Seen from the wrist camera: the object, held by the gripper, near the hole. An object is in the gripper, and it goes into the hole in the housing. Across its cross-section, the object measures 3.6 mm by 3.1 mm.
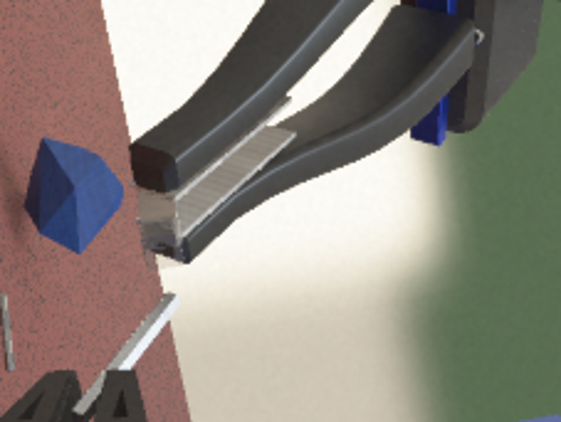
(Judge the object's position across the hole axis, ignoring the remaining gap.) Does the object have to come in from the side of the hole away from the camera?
Yes

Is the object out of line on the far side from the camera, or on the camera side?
On the far side from the camera, 8.2 mm.

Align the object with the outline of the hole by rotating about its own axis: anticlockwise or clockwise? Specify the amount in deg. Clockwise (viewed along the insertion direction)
Hard to tell from this view: probably between 41° clockwise and 6° clockwise. A closer look or another angle would help.

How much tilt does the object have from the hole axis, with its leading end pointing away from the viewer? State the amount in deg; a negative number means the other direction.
-1

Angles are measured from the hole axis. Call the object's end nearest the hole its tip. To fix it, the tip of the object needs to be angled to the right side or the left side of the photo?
It needs to be angled to the left side.

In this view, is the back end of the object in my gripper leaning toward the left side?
Yes

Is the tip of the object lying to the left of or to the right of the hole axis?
right

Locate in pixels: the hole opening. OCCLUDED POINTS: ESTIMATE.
(162, 252)

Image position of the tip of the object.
(172, 298)

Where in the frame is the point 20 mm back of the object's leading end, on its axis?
(113, 372)

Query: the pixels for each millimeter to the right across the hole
5.8

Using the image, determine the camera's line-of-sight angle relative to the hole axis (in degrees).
37

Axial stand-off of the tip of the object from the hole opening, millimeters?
2.9 mm

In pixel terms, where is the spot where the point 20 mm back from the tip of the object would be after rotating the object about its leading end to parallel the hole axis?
(181, 378)

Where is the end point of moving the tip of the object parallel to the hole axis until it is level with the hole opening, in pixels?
(171, 288)

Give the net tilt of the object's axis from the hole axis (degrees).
32
